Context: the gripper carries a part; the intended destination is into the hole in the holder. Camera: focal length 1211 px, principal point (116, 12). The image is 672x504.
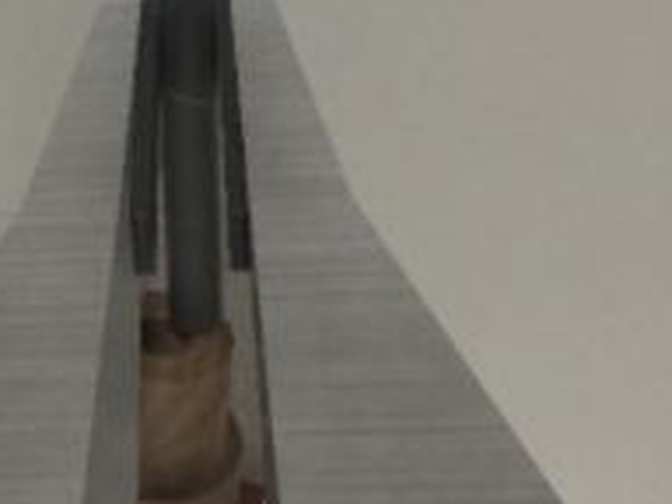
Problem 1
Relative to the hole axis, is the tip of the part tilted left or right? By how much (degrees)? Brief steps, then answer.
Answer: Tip at (196, 316)
30 mm back along its center line: (187, 49)
If it were straight, that would be at (217, 53)
The difference has a component of 31.0 px left
At about 10.83 px/mm, that's 31.0 / 10.83 = 2.9 mm
Its back end leans asin(2.9 / 30) = 6° that way, so its tip points right
Final answer: Right, 6°
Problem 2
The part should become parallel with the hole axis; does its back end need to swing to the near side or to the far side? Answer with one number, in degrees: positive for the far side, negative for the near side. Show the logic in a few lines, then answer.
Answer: Tip at (196, 316)
30 mm back along its center line: (187, 49)
If it were straight, that would be at (217, 53)
The difference has a component of 3.1 px to the far side
At about 4.68 px/mm, that's 3.1 / 4.68 = 0.7 mm
Its back end leans asin(0.7 / 30) = 1° that way, so its tip points to the near side
Final answer: -1
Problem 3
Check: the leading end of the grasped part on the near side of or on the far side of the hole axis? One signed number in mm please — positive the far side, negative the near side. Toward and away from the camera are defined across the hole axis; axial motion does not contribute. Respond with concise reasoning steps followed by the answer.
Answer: Tip at (196, 316), hole at (163, 334)
Gap along the axis ≈ 1.6 mm
Pushed straight in, it lands at (194, 329)
Its miss has a component of 8.7 px to the far side
Scale that way ≈ 6.3 px/mm
Offset = 8.7 / 6.3 = 1.4 mm
Final answer: 1.4
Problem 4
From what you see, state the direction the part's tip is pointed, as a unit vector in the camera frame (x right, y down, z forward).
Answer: [0.05, 0.92, 0.38]
